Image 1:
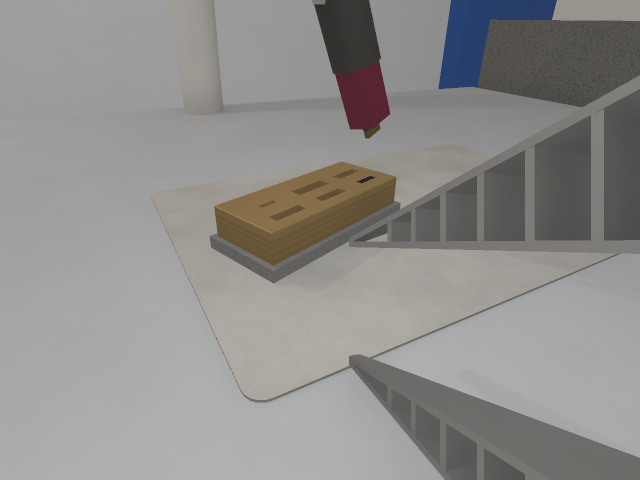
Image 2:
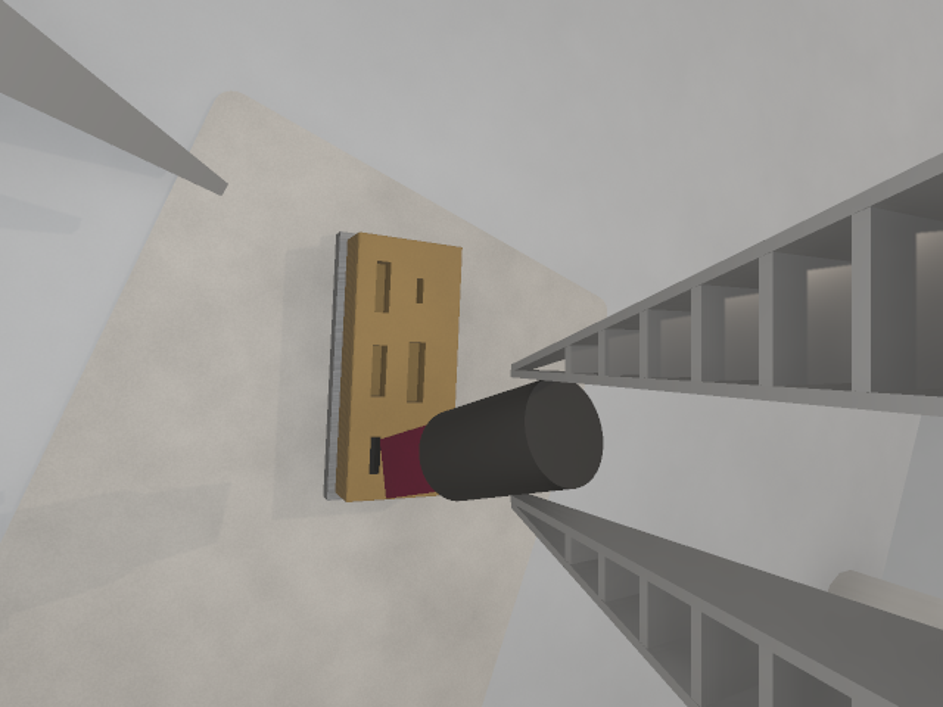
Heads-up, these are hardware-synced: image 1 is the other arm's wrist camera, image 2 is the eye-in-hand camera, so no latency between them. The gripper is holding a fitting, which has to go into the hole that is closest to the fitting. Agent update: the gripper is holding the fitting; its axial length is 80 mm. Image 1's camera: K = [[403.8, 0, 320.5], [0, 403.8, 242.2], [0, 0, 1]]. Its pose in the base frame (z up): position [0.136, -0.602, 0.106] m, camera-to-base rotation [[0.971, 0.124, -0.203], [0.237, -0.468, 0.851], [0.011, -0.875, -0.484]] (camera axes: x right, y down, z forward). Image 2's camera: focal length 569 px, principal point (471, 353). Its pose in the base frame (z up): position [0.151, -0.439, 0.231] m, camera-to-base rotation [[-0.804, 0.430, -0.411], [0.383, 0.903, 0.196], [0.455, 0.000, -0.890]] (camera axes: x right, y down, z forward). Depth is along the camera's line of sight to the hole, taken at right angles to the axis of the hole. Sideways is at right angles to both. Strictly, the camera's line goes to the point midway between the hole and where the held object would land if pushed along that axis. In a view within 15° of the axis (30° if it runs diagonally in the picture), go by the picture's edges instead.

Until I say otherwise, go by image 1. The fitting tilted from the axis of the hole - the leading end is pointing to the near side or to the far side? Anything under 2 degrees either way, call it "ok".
Far side

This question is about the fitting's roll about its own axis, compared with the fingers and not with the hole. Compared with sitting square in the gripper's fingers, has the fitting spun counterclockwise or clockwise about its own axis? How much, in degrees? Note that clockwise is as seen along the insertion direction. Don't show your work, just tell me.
Clockwise, 1 degree

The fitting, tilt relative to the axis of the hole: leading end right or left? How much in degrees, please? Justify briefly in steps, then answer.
Leading end at (373, 133)
50 mm back along its center line: (349, 37)
If it were straight, that would be at (380, 31)
The difference has a component of 29.9 px left
At about 2.05 px/mm, that's 29.9 / 2.05 = 14.6 mm
Its tail end leans asin(14.6 / 50) = 17° that way, so its leading end points right
Answer: Right, 17 degrees

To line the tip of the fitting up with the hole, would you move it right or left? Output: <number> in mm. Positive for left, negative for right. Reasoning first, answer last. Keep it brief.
Leading end at (373, 133), hole at (366, 179)
Gap along the axis ≈ 27.3 mm
Pushed straight in, it lands at (369, 180)
Its miss has a component of 3.6 px right
Scale that way ≈ 1.71 px/mm
Offset = 3.6 / 1.71 = 2.1 mm
Answer: 2.1

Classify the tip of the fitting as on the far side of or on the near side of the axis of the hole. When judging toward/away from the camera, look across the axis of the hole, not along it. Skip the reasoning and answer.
Near side
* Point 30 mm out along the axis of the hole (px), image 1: (369, 127)
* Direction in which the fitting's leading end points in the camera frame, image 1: [0.29, 0.79, 0.54]
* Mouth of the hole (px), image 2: (375, 455)
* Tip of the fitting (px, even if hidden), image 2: (392, 468)
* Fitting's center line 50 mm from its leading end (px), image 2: (484, 448)
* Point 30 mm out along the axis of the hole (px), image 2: (402, 469)
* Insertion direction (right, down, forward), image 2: [-0.46, 0.00, 0.89]
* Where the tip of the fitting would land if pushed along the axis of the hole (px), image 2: (368, 455)

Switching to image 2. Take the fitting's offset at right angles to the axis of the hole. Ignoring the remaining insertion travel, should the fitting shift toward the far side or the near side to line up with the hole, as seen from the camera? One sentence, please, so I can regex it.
It should shift toward the far side.

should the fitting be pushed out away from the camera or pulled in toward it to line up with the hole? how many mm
pushed out away from the camera, 2.3 mm
